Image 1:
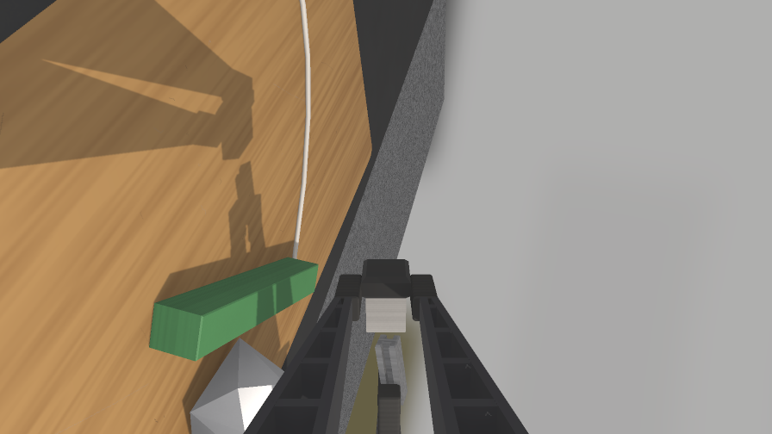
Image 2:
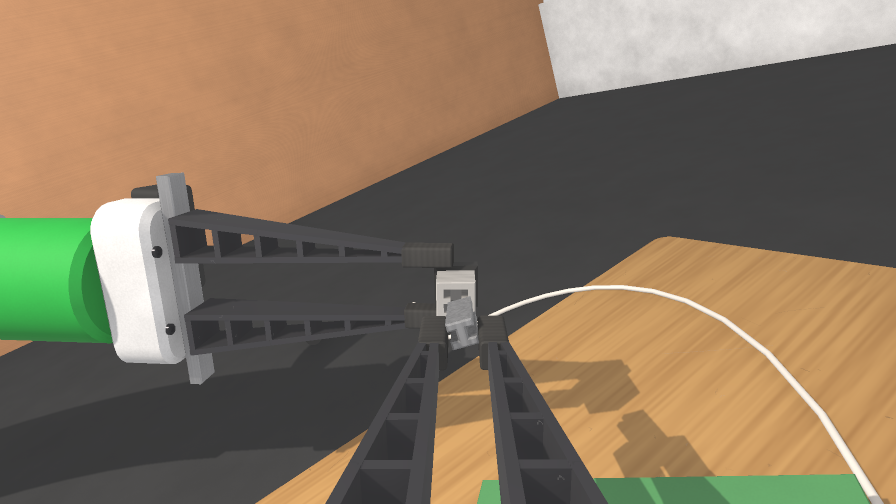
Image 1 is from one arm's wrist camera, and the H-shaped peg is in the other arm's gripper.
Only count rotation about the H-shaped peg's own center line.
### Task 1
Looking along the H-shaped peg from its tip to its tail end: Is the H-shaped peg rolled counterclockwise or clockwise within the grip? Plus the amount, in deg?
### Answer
clockwise, 15.6°
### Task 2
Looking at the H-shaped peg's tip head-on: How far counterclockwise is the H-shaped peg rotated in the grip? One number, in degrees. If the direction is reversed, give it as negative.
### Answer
-15.6
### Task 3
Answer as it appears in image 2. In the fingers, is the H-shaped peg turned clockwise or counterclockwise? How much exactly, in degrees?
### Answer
counterclockwise, 15.6°
